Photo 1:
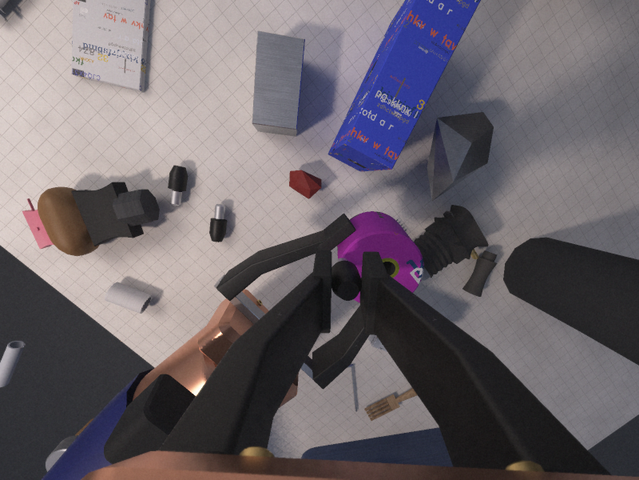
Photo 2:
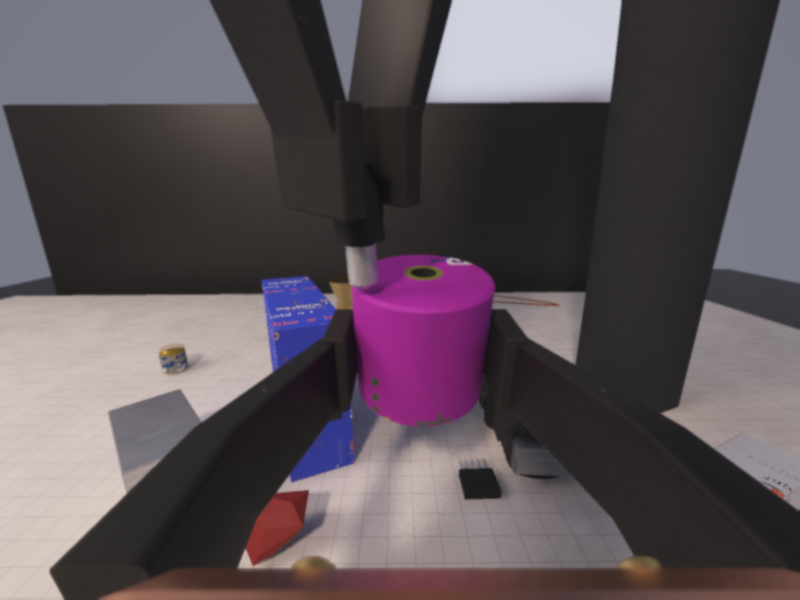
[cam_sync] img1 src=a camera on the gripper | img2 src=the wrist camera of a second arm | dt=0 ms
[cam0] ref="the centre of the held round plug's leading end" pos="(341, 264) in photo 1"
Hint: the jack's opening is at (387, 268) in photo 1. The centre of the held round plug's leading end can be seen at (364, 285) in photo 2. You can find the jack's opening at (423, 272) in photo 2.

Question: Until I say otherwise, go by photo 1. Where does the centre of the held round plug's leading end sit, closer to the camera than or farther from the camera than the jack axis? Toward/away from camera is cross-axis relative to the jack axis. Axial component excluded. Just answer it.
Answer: Closer
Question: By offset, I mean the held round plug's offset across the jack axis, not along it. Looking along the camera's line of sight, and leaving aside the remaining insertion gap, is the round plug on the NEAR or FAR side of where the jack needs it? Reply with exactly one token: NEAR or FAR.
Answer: NEAR
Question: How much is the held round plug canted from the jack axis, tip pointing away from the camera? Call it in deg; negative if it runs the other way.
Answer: 4
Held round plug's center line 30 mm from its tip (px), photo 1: (347, 287)
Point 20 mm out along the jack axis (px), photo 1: (394, 286)
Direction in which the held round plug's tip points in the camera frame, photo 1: [0.00, -0.26, 0.97]
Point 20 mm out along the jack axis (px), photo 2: (425, 215)
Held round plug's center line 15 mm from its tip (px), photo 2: (360, 236)
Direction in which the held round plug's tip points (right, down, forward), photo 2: [0.04, 0.93, 0.36]
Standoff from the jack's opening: 2.8 mm
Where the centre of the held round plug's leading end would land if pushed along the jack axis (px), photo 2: (364, 293)
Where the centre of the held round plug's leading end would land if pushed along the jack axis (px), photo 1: (341, 262)
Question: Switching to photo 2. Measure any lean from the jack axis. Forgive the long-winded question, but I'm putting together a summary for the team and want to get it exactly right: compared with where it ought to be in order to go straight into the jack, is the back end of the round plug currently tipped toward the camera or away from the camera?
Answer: Away
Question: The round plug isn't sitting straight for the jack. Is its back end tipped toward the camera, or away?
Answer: Away
